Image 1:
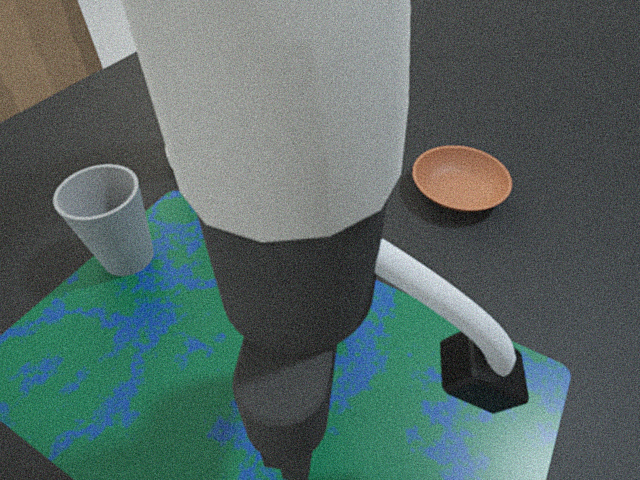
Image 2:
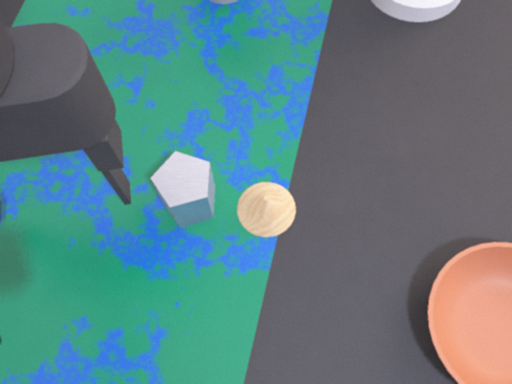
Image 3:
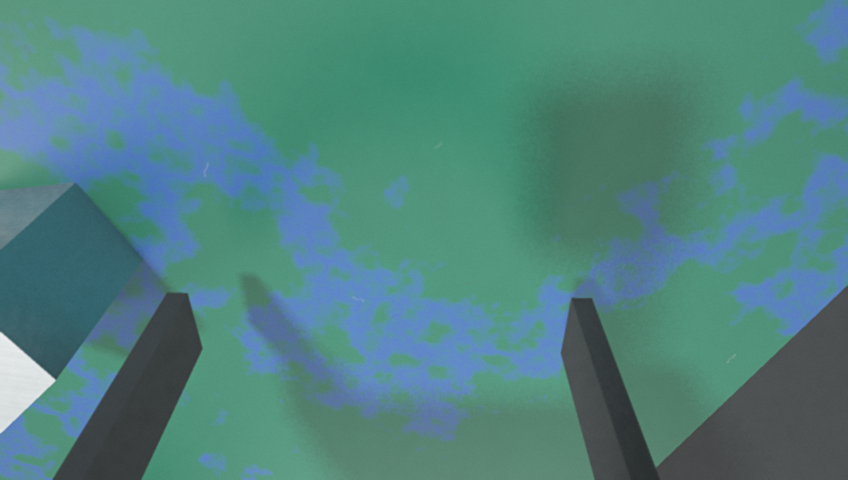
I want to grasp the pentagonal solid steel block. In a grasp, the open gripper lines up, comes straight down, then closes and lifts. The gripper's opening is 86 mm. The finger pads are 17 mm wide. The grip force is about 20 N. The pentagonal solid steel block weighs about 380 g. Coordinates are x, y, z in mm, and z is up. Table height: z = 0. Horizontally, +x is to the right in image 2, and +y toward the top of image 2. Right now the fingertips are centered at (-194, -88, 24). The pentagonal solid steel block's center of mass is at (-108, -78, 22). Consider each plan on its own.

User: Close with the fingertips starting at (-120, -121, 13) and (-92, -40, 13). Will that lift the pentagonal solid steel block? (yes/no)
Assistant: yes

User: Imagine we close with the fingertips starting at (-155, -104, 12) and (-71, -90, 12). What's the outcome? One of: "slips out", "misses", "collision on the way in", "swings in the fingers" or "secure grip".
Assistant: secure grip

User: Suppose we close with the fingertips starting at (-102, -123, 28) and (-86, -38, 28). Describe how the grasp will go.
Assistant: It's held firmly, and lifts cleanly.

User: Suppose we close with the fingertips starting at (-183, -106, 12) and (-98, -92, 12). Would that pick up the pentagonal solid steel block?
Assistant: No.

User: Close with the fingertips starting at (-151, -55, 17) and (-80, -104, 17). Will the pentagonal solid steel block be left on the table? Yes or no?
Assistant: No

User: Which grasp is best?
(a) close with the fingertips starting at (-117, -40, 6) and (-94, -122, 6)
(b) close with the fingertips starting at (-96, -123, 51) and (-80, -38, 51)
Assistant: (a)

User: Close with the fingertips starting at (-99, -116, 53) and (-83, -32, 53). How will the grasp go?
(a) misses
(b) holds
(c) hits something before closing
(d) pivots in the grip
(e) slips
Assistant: a

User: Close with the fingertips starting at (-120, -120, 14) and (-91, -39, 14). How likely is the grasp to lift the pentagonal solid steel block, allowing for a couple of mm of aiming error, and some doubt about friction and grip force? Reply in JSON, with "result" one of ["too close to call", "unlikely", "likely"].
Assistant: {"result": "likely"}

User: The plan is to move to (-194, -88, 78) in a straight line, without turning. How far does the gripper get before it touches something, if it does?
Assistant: All the way
